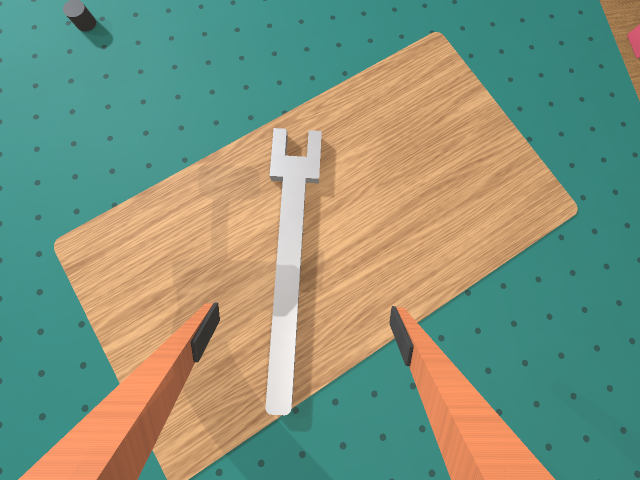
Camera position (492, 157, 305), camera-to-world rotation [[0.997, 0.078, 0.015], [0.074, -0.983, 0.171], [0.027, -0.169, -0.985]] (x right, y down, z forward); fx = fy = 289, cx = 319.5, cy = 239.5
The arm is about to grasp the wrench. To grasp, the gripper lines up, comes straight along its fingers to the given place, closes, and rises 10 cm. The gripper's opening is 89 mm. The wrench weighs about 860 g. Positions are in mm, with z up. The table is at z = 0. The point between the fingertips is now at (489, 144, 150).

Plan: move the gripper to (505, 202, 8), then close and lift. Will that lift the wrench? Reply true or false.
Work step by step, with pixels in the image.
Open fingertips: (284, 245) and (370, 247)
Their height above the table: 8 mm
Way in: a finger hits the wrench at (283, 253).
Answer: false

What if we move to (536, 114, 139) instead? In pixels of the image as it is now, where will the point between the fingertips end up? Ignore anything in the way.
(387, 375)

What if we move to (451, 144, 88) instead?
(255, 302)
